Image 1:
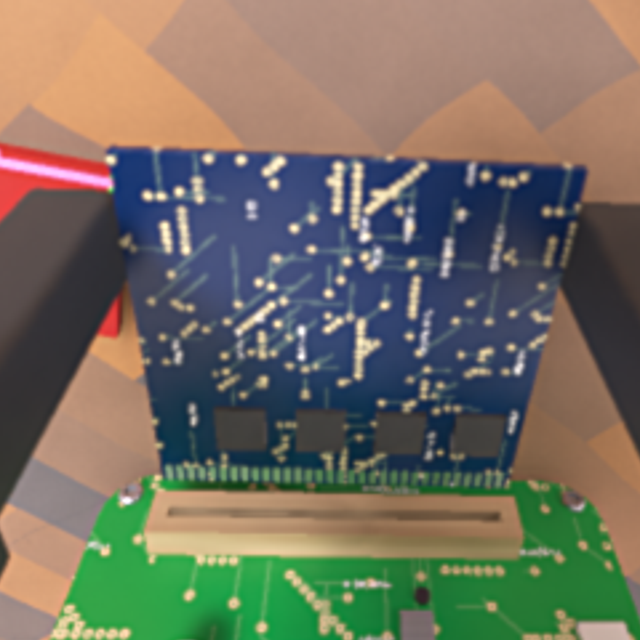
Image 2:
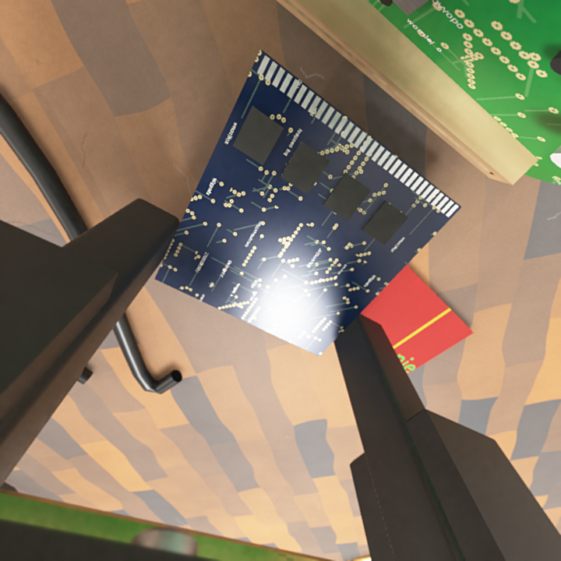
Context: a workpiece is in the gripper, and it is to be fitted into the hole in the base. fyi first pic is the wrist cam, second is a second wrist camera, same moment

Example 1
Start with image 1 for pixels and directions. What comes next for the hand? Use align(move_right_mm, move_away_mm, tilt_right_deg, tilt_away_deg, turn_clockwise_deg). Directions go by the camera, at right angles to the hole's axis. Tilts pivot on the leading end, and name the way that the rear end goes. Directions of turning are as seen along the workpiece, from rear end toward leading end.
align(0.0, -0.2, -1, 0, 0)
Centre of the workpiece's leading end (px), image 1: (336, 480)
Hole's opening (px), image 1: (335, 513)
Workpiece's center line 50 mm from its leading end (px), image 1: (345, 262)
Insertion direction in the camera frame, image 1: [-0.04, 0.85, 0.52]
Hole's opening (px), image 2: (401, 97)
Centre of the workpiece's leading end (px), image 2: (373, 137)
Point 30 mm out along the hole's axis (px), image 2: (325, 207)
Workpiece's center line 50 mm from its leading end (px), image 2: (269, 284)
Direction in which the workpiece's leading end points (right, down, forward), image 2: [0.52, -0.73, -0.44]
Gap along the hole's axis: 9.8 mm
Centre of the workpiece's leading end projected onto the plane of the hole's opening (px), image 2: (401, 97)
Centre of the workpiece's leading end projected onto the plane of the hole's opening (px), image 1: (335, 512)
